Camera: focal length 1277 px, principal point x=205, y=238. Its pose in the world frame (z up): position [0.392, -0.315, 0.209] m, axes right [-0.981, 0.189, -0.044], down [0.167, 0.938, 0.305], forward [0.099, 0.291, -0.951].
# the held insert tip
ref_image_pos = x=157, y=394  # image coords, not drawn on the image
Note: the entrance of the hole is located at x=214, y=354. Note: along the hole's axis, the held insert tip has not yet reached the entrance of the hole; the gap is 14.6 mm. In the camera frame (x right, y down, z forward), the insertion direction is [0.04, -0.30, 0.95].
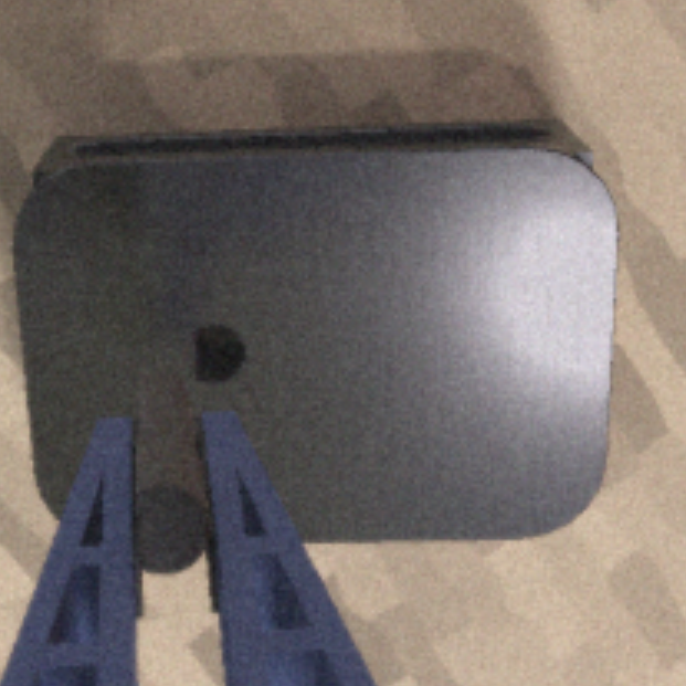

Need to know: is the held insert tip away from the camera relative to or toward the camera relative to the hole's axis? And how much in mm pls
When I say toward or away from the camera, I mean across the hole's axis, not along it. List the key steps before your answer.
Leading end at x=157, y=394, hole at x=214, y=354
Gap along the axis ≈ 14.6 mm
Pushed straight in, it lands at x=165, y=355
Its miss has a component of 7.3 px away from the camera
Scale that way ≈ 5.96 px/mm
Offset = 7.3 / 5.96 = 1.2 mm
Answer: Away, 1.2 mm
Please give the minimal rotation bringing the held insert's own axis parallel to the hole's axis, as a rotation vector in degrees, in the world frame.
[-12, 8, 0]
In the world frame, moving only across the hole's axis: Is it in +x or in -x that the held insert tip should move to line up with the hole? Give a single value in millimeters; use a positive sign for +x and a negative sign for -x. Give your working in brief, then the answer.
Move right ≈ 7.6 mm, along [-0.95, 0.32, 0.00]
Move away from the camera ≈ -1.2 mm, along [0.32, 0.95, 0.00]
x: 7.6 × -0.95 + -1.2 × 0.32 = -7.6 mm
Answer: -7.6
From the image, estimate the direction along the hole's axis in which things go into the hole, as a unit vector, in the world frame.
[0.00, 0.00, -1.00]
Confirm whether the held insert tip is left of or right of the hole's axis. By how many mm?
Left, 7.6 mm
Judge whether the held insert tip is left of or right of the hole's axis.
Left
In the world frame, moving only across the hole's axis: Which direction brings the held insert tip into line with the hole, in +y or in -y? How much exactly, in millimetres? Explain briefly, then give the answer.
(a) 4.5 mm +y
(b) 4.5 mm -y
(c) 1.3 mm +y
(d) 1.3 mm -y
Move right ≈ 7.6 mm, along [-0.95, 0.32, 0.00]
Move away from the camera ≈ -1.2 mm, along [0.32, 0.95, 0.00]
y: 7.6 × 0.32 + -1.2 × 0.95 = 1.3 mm
Answer: c
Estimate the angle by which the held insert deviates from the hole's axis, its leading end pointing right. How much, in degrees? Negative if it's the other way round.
-3
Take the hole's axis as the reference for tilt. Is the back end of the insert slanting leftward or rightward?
It slants rightward.
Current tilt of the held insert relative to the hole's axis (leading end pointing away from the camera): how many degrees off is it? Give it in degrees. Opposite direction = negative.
13
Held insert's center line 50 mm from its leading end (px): x=162, y=493
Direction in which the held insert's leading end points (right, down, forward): [-0.05, -0.09, 1.00]
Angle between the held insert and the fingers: 18°
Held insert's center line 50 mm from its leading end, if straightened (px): x=120, y=591
